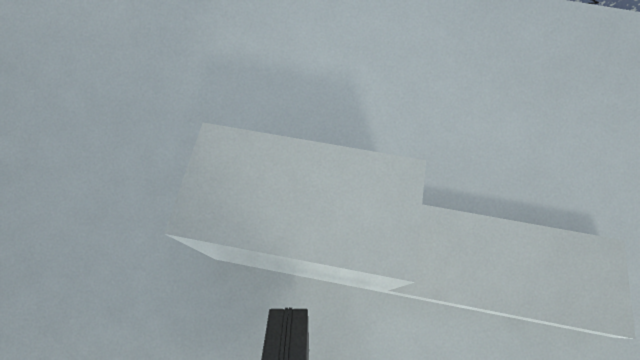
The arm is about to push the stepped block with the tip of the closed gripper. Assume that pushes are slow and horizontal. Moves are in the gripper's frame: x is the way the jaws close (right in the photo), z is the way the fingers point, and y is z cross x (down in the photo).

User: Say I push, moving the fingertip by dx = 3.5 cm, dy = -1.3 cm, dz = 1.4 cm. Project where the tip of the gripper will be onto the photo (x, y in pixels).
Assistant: [392, 267]

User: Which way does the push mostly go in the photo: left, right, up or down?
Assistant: right

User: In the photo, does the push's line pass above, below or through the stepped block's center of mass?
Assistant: Below it

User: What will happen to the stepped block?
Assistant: It slides, and turns counterclockwise by about 15° (seen from above).

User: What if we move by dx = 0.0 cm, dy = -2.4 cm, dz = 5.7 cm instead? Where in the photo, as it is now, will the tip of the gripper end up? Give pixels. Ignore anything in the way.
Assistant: [296, 184]
